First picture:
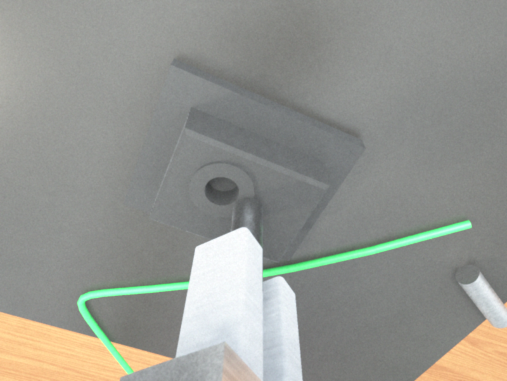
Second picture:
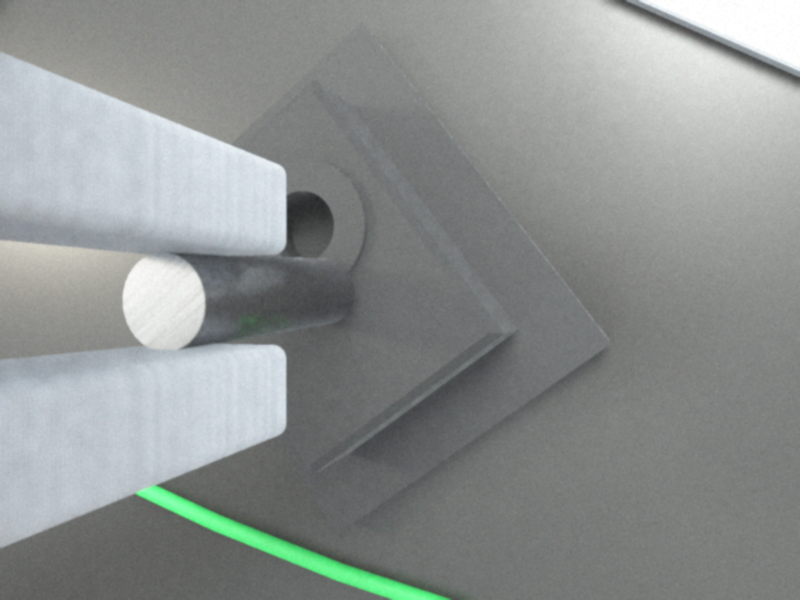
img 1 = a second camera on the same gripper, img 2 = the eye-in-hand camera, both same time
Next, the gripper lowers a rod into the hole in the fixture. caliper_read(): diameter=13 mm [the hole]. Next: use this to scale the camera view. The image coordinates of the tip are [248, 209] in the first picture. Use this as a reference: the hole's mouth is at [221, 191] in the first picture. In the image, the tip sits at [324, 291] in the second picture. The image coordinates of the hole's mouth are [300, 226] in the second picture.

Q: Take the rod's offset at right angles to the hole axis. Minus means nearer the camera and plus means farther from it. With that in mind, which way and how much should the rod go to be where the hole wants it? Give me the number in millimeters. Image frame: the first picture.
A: -7 mm
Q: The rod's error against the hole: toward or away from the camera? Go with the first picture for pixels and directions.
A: Away
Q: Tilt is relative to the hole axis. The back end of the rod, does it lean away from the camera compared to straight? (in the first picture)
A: Yes
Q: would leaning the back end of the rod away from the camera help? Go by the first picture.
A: no
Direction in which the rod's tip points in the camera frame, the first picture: [0.02, -0.61, 0.79]
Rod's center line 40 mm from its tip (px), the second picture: [180, 301]
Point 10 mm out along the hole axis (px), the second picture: [274, 220]
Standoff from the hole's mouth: 0 mm
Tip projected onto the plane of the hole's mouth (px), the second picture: [325, 291]
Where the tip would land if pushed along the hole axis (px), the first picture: [248, 208]
